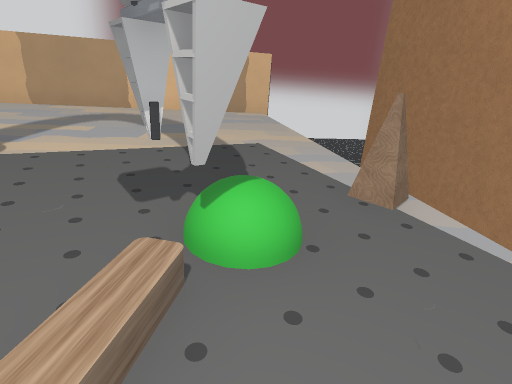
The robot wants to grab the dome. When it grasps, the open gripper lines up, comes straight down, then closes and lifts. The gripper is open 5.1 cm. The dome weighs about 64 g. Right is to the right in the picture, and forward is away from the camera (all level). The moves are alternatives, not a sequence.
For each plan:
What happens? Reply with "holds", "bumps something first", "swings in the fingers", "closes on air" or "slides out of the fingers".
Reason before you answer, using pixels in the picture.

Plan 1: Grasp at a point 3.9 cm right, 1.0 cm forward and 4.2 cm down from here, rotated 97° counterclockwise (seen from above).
Open fingertips: (209, 228) and (272, 207)
Their height above the table: 1.2 cm
Way in: a finger hits the dome at (274, 186).
Answer: bumps something first

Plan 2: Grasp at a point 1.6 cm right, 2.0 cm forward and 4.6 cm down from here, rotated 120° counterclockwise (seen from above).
Open fingertips: (183, 230) and (226, 200)
Their height above the table: 0.8 cm
Way in: a finger hits the dome at (229, 193).
Answer: bumps something first
